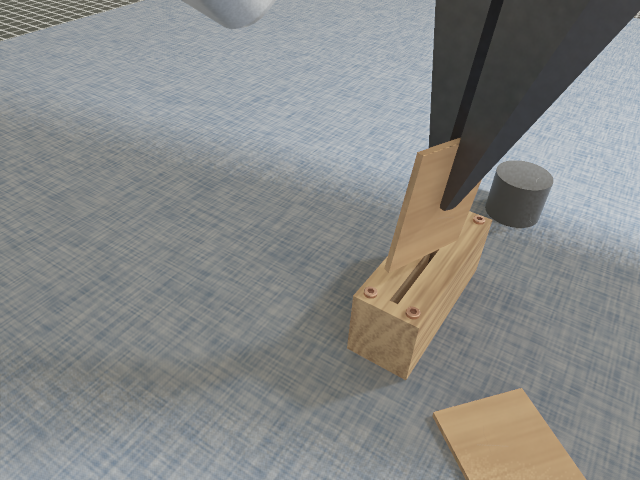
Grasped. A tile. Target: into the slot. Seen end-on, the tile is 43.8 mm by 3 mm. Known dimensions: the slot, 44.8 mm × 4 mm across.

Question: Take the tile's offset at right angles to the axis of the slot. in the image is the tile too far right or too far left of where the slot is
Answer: too far right

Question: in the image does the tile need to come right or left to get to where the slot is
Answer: left

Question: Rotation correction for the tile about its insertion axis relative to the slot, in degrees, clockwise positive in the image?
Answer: -21

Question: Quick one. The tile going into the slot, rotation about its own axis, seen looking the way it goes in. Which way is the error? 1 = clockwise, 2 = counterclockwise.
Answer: 1

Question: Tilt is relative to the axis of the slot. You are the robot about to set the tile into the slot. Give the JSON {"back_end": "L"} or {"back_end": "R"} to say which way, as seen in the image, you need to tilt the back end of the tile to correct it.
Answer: {"back_end": "L"}

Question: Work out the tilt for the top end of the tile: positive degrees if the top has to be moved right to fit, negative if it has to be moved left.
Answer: -5°

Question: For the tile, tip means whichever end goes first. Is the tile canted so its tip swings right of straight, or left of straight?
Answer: Left

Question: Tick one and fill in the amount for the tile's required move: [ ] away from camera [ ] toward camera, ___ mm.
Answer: Toward camera, 3.2 mm

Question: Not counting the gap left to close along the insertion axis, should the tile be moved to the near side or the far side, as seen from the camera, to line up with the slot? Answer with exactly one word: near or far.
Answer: near
